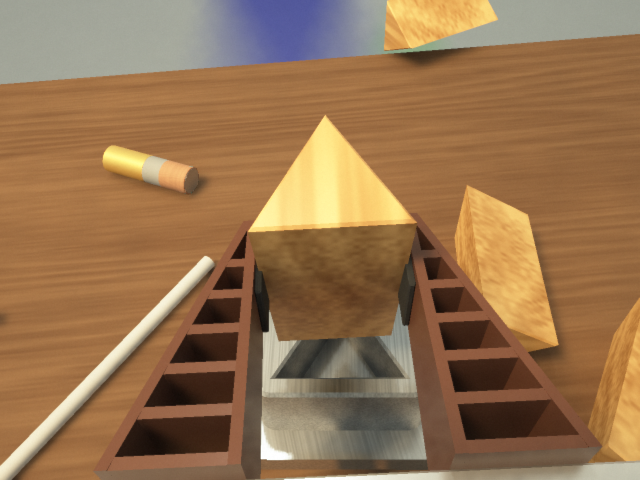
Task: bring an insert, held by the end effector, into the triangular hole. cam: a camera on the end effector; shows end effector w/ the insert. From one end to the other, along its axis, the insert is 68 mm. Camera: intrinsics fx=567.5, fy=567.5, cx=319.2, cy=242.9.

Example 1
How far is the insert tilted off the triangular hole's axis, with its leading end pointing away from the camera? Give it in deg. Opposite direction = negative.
12
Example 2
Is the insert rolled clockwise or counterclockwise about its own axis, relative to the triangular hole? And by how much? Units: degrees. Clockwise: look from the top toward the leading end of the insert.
3° counterclockwise
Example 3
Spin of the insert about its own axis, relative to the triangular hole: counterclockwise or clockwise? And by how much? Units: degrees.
3° counterclockwise
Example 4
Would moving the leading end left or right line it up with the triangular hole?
Right
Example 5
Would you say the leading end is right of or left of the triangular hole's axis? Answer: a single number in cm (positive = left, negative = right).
0.20
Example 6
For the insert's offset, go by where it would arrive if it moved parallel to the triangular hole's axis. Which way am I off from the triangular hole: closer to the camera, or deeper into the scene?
Deeper into the scene.
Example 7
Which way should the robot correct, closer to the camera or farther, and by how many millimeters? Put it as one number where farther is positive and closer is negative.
-1.9 mm
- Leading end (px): (333, 308)
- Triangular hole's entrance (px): (339, 343)
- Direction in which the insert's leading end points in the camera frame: [0.03, 0.48, 0.87]
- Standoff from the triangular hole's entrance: 1.80 cm
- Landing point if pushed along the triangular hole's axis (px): (333, 338)
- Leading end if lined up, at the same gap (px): (339, 314)
